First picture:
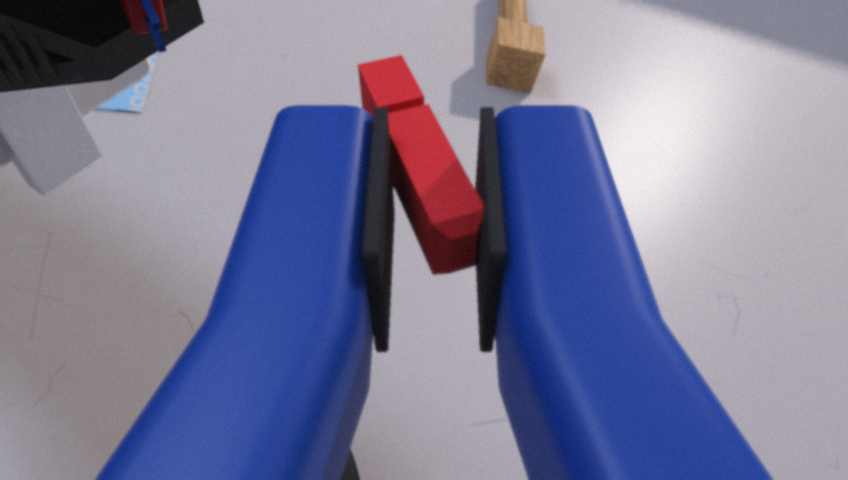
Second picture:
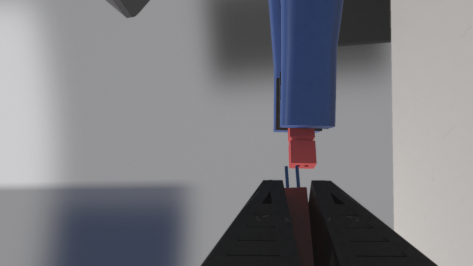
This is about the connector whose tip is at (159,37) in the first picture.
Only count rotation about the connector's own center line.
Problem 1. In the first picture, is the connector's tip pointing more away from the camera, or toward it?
Toward
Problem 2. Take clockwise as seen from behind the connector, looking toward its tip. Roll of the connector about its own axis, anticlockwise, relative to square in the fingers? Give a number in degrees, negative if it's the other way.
+6
